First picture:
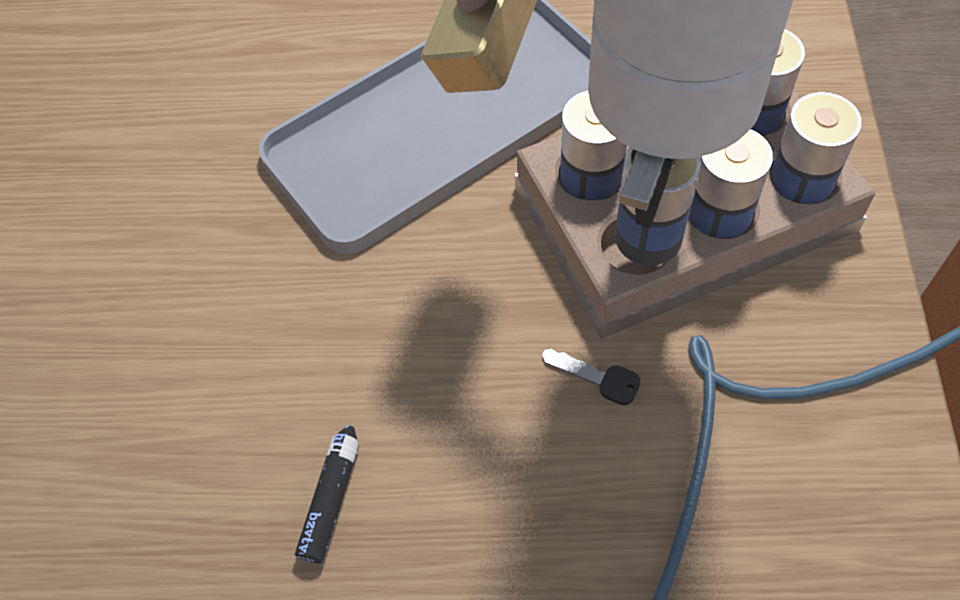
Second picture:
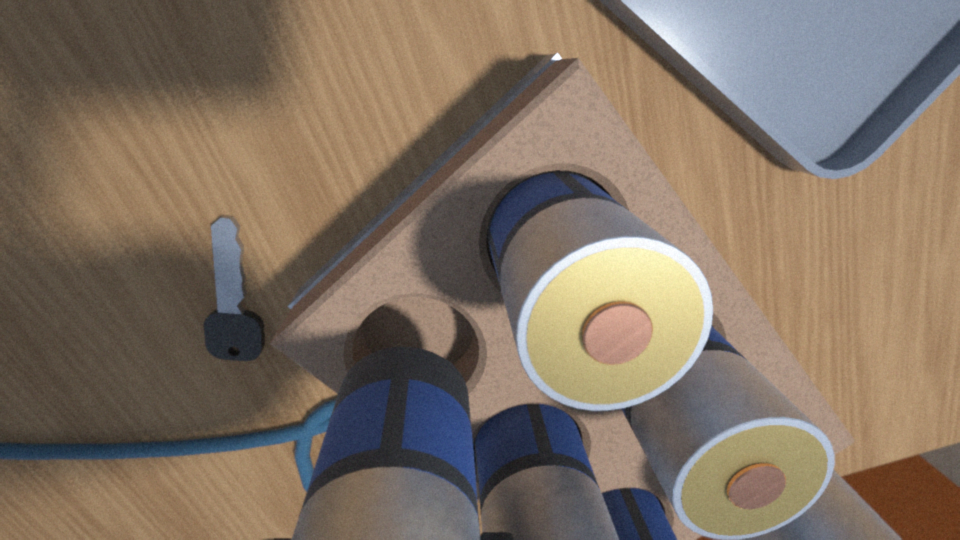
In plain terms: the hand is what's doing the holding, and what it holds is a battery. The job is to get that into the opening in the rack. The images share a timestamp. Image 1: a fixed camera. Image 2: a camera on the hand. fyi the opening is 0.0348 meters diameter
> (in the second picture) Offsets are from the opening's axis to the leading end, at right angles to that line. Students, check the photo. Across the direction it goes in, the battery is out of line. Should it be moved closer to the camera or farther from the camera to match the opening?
Closer
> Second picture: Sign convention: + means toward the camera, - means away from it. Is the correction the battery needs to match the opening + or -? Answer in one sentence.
The correction is +.
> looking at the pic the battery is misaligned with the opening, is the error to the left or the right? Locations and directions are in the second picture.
to the left
